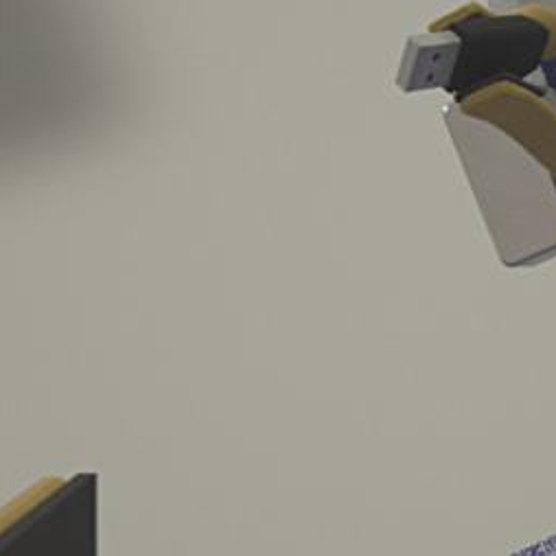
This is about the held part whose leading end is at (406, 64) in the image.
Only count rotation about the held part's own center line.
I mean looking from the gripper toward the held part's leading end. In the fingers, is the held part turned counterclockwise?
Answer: No
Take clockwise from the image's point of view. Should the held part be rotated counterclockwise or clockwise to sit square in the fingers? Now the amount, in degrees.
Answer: Clockwise, 31°
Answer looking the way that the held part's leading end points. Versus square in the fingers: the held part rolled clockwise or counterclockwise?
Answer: Clockwise
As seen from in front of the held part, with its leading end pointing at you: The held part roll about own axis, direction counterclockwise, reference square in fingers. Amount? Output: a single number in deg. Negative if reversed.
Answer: 31
